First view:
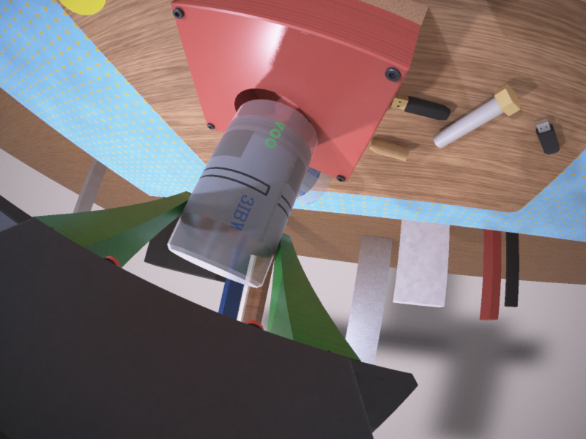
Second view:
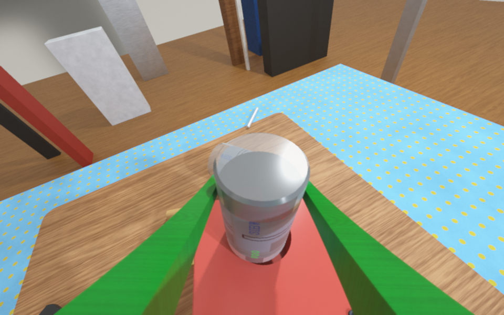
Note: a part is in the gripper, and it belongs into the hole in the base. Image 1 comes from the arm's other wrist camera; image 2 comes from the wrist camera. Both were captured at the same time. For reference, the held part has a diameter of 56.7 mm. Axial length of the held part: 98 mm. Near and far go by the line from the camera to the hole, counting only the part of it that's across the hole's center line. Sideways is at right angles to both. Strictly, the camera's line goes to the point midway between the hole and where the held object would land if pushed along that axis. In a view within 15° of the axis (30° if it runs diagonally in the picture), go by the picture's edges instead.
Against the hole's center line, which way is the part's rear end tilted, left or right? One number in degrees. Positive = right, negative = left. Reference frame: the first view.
3
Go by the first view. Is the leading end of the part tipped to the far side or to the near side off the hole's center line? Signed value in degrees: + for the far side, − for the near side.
2
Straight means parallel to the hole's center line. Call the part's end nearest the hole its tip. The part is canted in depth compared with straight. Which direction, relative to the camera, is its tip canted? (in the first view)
Away from the camera
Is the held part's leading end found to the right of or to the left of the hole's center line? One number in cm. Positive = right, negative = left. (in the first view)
0.5
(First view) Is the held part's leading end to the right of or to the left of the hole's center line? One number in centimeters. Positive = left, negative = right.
-0.5
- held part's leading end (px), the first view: [277, 128]
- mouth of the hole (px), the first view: [272, 120]
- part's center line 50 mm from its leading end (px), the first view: [246, 192]
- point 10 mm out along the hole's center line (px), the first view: [265, 131]
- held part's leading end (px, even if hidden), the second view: [256, 231]
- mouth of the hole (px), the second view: [261, 232]
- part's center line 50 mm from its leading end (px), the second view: [258, 204]
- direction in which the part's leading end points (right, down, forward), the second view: [-0.02, 0.68, 0.73]
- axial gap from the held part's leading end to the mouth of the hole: 0.4 cm
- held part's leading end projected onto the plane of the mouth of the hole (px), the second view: [256, 232]
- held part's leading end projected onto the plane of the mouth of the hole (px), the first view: [280, 123]
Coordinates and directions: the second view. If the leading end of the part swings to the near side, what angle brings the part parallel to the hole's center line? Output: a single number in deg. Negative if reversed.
3
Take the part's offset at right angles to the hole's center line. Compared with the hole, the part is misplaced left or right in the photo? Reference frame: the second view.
Left
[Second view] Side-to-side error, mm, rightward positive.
-5 mm
